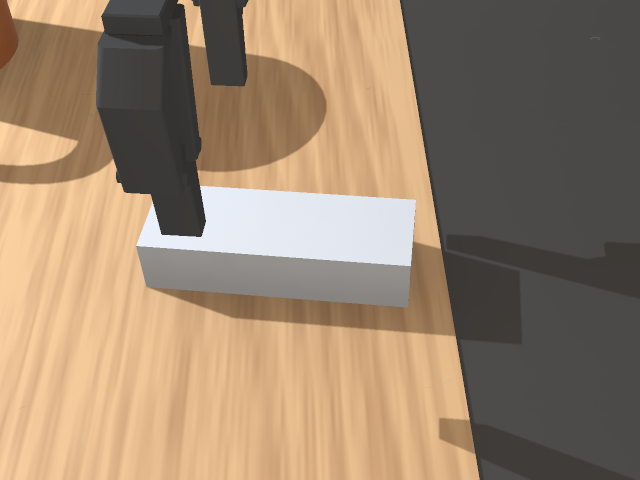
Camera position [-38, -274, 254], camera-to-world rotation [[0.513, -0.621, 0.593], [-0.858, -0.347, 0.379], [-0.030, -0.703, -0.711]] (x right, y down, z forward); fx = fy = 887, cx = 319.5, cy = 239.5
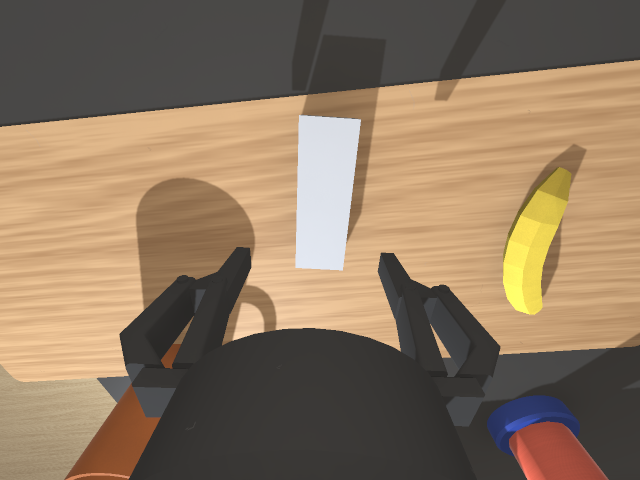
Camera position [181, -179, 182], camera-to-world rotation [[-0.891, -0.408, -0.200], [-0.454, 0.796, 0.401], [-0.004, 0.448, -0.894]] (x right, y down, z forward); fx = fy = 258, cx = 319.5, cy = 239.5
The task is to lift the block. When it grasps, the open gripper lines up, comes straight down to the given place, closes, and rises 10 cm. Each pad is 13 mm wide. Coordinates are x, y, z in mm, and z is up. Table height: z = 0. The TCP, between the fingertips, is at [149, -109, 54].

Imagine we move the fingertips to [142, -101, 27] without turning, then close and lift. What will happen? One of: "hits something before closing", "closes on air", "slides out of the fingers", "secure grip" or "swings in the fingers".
closes on air

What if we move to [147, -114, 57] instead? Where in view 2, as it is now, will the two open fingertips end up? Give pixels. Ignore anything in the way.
[255, 253] and [387, 258]

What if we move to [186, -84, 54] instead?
[176, 265] and [302, 270]
